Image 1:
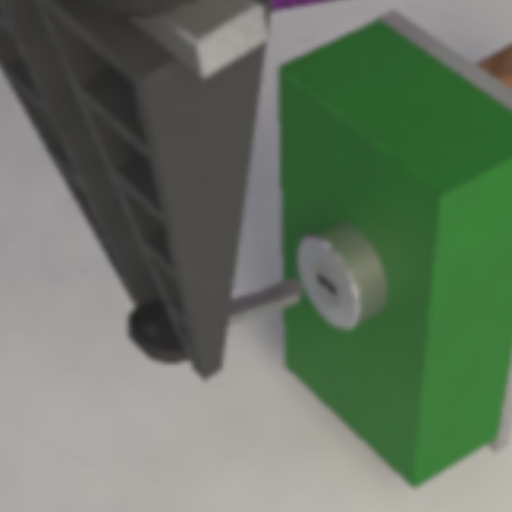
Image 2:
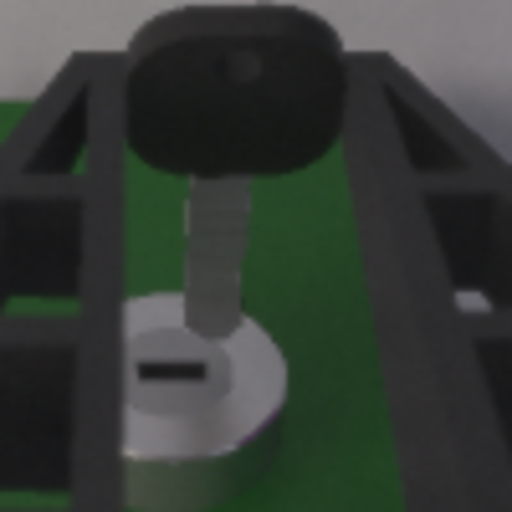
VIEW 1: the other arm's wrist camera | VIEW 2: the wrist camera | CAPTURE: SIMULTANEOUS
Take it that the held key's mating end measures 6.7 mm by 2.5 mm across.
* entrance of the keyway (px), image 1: (326, 283)
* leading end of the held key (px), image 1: (299, 286)
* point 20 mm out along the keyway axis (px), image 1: (258, 320)
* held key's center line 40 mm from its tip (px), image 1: (160, 333)
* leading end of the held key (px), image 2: (215, 330)
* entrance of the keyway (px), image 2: (171, 371)
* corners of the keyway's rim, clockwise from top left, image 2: (136, 361), (206, 361), (207, 382), (137, 382)
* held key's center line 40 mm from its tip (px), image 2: (236, 68)
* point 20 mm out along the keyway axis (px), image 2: (175, 228)
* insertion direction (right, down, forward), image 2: [0.00, 0.86, 0.51]
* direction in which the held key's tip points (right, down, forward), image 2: [0.00, 0.74, 0.68]
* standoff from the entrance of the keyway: 5 mm
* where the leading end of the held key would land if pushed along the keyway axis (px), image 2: (213, 361)
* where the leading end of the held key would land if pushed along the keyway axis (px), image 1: (315, 278)
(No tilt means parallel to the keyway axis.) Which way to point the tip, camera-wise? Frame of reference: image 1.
Toward the camera.
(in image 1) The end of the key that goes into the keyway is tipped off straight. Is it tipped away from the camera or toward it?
away
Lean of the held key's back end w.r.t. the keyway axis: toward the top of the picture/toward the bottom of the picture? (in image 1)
up
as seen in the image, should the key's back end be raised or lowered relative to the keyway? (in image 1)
it should be lowered.
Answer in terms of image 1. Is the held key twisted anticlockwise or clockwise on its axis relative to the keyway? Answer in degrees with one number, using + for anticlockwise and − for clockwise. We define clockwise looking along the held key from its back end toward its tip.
0
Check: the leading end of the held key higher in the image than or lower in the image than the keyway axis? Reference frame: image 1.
higher
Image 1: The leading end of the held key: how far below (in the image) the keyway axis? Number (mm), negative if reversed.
-2
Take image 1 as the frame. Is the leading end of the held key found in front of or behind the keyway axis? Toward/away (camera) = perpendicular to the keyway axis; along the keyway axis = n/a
behind
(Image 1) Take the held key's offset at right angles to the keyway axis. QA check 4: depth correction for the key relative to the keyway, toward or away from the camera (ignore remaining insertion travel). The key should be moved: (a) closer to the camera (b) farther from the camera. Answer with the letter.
a
